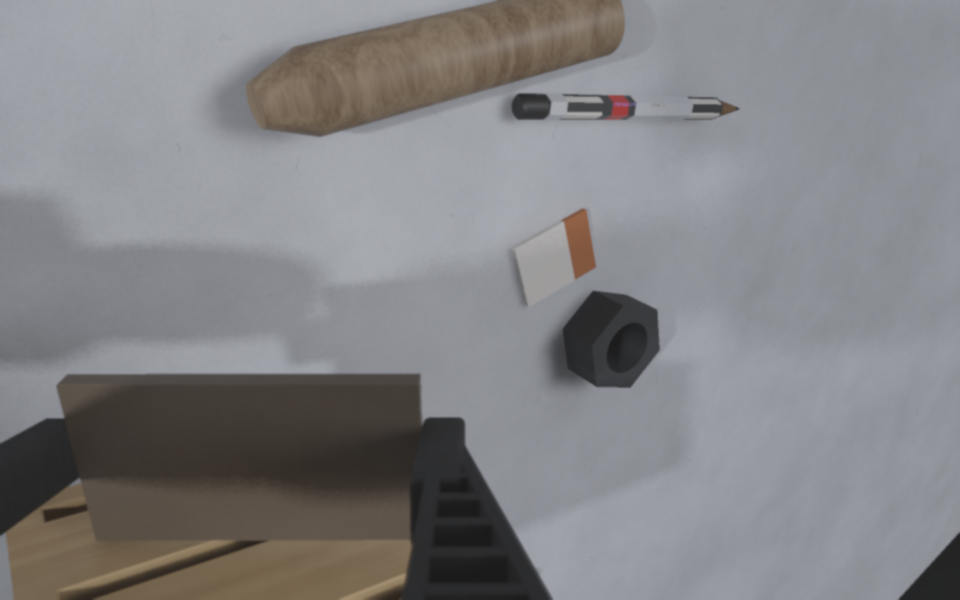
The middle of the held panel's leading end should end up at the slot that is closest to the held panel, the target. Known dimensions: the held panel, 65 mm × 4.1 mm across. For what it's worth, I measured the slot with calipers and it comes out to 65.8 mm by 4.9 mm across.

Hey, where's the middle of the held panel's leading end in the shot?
(263, 534)

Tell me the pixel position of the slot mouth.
(240, 540)

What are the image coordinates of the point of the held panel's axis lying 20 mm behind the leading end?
(251, 450)

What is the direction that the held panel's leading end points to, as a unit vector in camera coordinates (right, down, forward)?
[0.00, 0.91, 0.41]

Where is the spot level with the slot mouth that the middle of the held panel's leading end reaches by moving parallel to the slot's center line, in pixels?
(264, 547)

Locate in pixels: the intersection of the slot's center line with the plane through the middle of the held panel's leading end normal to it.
(239, 527)

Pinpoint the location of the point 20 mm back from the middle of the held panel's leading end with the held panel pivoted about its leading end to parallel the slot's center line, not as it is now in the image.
(257, 448)

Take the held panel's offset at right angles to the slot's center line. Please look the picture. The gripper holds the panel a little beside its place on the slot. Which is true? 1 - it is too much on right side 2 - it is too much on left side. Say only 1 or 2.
1

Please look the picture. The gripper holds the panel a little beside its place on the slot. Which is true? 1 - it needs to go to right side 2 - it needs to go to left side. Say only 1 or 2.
2

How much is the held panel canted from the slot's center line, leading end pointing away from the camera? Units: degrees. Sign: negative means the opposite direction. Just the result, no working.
1

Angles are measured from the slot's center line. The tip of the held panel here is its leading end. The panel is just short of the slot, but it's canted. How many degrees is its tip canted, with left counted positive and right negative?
-3°

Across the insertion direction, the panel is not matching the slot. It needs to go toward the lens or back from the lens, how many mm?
Back from the lens, 3.2 mm.

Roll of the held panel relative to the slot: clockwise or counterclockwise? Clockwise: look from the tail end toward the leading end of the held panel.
clockwise

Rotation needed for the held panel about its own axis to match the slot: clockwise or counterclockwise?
counterclockwise

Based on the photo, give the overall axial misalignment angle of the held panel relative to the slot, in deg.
4
